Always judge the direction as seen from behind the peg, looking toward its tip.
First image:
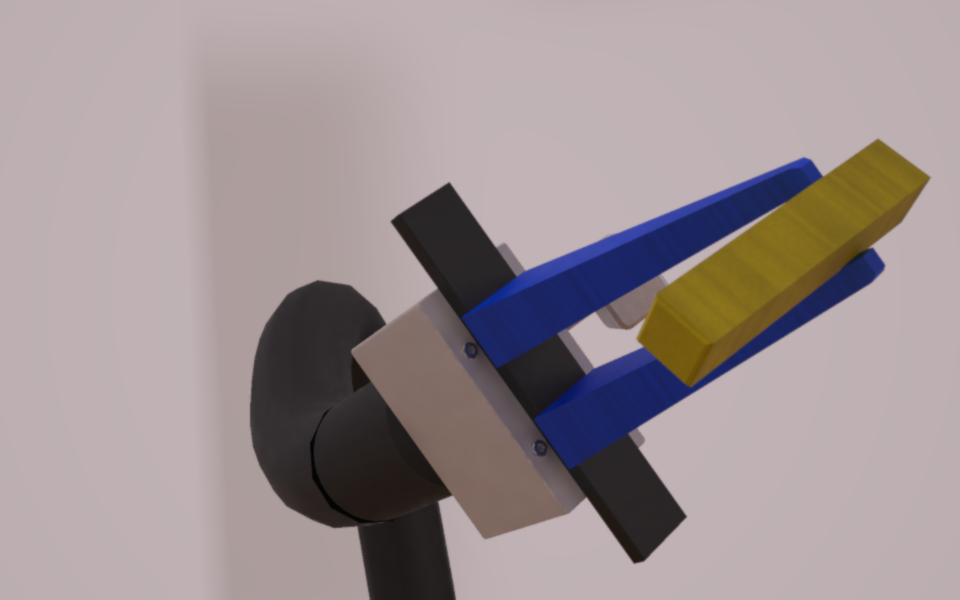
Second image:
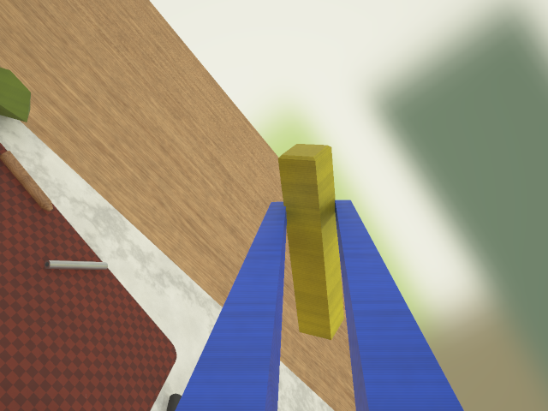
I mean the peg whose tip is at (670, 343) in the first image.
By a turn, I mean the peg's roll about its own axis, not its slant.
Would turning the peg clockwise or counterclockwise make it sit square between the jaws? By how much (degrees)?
25 degrees counterclockwise
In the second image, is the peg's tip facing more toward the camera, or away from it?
Away
